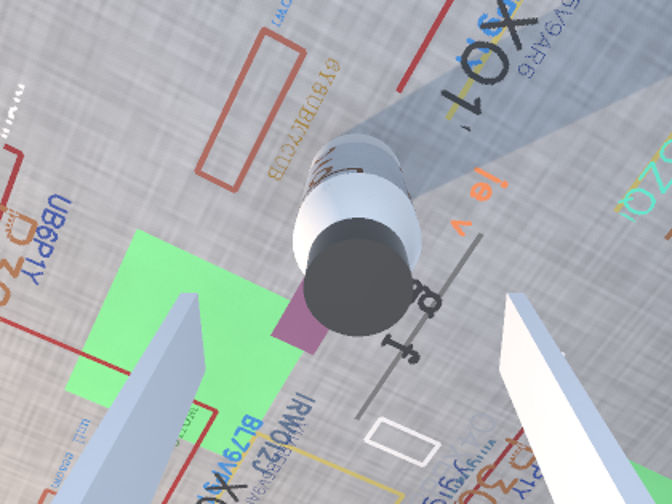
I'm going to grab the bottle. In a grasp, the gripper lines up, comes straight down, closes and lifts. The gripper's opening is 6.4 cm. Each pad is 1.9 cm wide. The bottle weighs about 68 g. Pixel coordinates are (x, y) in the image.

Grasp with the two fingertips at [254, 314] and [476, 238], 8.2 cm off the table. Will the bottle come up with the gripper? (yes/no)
yes
